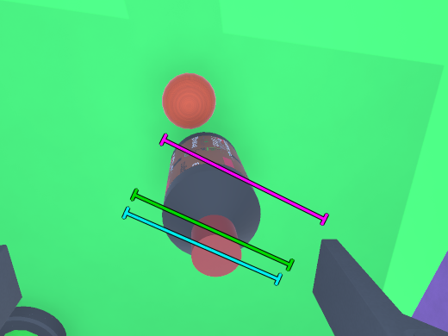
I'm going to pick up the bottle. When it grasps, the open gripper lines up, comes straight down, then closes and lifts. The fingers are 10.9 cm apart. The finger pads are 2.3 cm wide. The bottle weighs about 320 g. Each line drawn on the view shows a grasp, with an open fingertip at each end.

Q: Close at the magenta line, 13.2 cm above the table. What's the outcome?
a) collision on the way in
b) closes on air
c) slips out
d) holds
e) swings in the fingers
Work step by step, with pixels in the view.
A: Open fingertips: (163, 139) and (324, 219)
Way in: clear.
Between the pads: nothing. They close 1.4 cm to the side of it.
Answer: b
